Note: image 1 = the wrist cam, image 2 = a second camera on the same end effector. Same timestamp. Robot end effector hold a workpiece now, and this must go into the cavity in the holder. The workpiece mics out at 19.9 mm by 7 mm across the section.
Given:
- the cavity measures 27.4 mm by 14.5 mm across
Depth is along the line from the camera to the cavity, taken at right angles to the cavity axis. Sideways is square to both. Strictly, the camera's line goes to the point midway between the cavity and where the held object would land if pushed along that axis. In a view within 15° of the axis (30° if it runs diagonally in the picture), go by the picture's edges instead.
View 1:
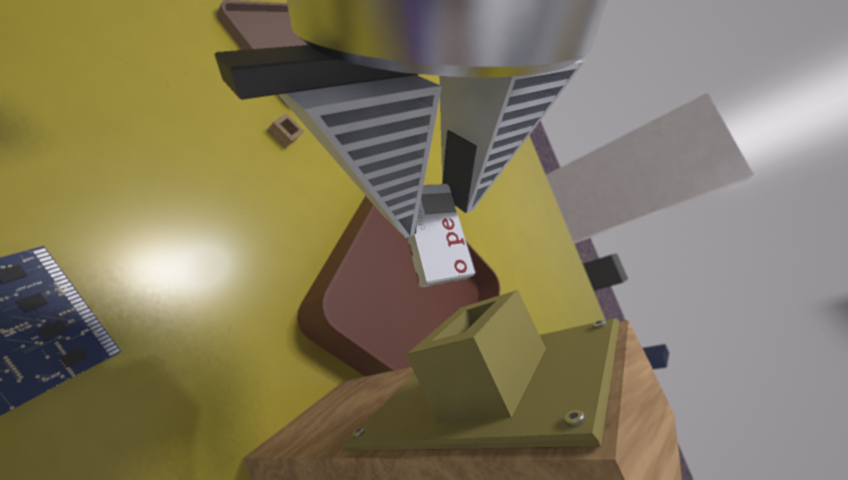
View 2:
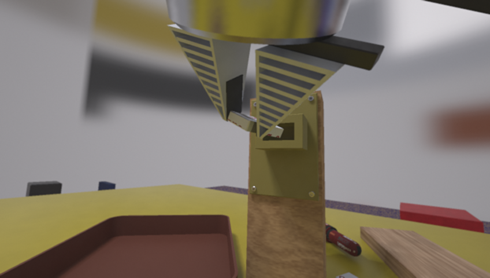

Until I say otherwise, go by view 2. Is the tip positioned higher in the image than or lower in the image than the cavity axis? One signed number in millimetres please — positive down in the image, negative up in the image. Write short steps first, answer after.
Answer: Tip at (272, 128), cavity at (277, 131)
Gap along the axis ≈ 15.3 mm
Pushed straight in, it lands at (277, 131)
Its miss has a component of 0.1 px up in the image
Scale that way ≈ 1.2 px/mm
Offset = 0.1 / 1.2 = 0.1 mm
Answer: -0.1
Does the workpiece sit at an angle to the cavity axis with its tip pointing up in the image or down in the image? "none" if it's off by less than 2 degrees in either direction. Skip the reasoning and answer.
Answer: Up
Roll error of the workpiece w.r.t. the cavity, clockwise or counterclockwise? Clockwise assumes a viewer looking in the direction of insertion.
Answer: Clockwise
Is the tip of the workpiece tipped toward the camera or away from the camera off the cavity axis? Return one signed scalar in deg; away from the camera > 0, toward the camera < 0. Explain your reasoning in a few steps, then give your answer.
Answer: Tip at (272, 128)
30 mm back along its center line: (246, 122)
If it were straight, that would be at (258, 121)
The difference has a component of 10.9 px away from the camera
At about 1.39 px/mm, that's 10.9 / 1.39 = 7.8 mm
Its rear end leans asin(7.8 / 30) = 15° that way, so its tip points toward the camera
Answer: -15
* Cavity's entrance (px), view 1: (465, 319)
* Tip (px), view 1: (447, 281)
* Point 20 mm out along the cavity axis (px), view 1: (442, 269)
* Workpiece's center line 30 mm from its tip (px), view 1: (427, 206)
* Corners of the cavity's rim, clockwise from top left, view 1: (431, 341), (466, 309), (496, 300), (465, 332)
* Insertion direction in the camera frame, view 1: [0.43, 0.90, -0.03]
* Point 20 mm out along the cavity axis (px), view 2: (270, 127)
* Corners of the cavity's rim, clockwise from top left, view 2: (262, 124), (294, 122), (294, 140), (262, 140)
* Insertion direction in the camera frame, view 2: [0.42, 0.11, 0.90]
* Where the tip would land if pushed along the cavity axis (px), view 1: (465, 319)
